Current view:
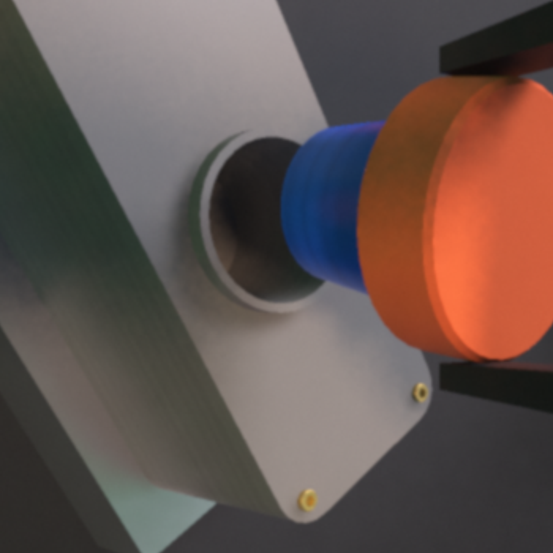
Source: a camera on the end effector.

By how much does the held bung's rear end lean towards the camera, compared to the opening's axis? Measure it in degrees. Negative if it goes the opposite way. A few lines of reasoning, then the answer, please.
If it were straight, the held bung would be seen about 42° from end-on
It's seen about 46° from end-on
Its rear end leans 46 - 42 = 4° farther from the camera, so its leading end points closer to the camera
=> -4
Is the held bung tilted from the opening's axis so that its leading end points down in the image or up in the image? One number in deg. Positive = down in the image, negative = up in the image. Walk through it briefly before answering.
Leading end at (338, 204)
30 mm back along its center line: (479, 220)
If it were straight, that would be at (470, 191)
The difference has a component of 30.0 px down in the image
At about 6.57 px/mm, that's 30.0 / 6.57 = 4.6 mm
Its rear end leans asin(4.6 / 30) = 9° that way, so its leading end points up in the image
=> -9
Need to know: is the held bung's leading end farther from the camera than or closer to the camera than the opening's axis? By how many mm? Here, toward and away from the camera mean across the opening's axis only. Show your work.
Leading end at (338, 204), opening at (281, 220)
Gap along the axis ≈ 19.0 mm
Pushed straight in, it lands at (270, 211)
Its miss has a component of 9.2 px closer to the camera
Scale that way ≈ 4.32 px/mm
Offset = 9.2 / 4.32 = 2.1 mm
=> Closer, 2.1 mm
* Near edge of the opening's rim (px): (209, 227)
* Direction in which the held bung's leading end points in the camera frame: [-0.81, -0.14, 0.56]
